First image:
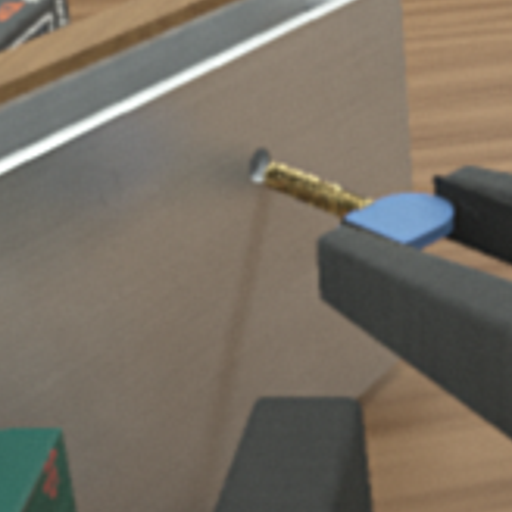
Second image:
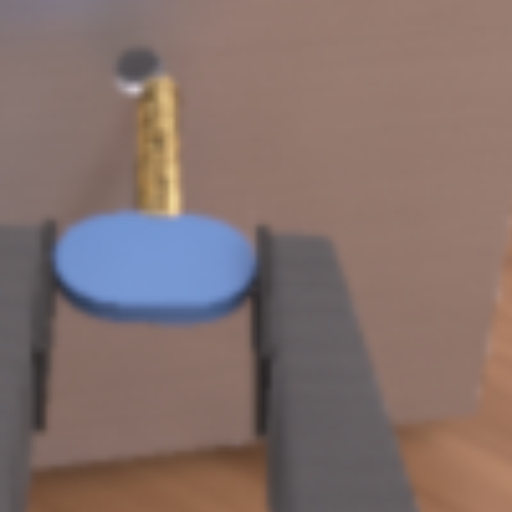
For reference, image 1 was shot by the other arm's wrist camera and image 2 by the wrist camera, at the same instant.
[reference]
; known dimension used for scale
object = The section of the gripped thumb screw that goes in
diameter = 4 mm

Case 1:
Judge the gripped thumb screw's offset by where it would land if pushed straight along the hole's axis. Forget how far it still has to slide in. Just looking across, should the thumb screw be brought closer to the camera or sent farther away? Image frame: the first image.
closer
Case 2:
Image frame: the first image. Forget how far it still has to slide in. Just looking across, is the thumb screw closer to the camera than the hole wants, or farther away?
farther away
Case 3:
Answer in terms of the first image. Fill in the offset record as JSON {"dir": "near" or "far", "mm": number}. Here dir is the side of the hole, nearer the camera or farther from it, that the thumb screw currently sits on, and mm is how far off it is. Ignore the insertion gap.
{"dir": "far", "mm": 3}
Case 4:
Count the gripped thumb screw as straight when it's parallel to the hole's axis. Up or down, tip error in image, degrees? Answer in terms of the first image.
Up 7°
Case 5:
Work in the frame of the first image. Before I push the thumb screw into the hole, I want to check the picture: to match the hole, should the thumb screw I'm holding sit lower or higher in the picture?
higher
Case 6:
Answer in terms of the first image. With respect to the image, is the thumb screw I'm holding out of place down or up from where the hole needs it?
down
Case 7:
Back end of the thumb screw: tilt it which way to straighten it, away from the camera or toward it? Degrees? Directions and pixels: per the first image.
Away from the camera, 10°
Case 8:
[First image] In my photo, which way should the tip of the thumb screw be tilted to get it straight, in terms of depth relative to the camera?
Toward the camera
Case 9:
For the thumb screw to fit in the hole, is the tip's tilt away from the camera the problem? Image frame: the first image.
Yes
